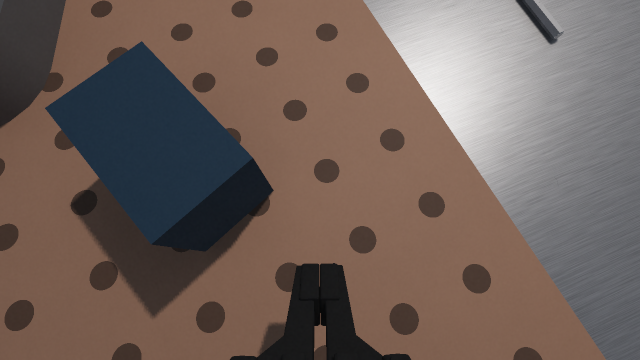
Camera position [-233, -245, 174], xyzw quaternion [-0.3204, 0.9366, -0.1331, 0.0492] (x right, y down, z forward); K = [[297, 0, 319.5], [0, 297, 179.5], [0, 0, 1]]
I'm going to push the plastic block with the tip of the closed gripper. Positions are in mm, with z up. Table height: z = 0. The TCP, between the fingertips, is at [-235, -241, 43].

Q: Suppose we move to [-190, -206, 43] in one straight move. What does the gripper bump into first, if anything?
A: Nothing
